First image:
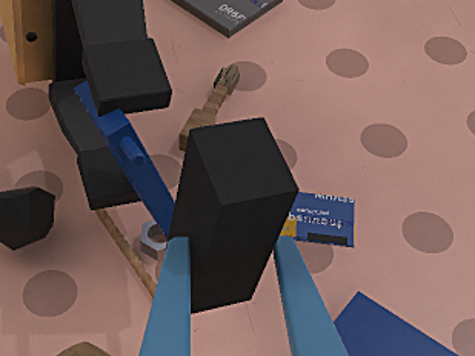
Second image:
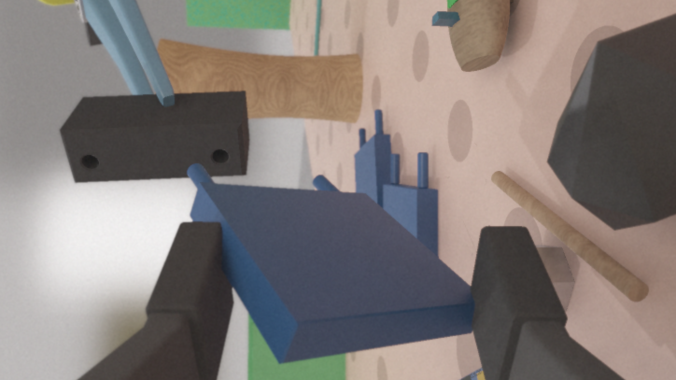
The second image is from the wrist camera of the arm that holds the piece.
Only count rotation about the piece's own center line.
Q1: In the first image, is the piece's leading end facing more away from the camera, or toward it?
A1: Toward

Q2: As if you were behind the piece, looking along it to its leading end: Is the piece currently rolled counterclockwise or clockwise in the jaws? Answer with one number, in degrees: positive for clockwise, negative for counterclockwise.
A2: 24

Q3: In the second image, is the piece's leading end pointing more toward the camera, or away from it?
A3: Away
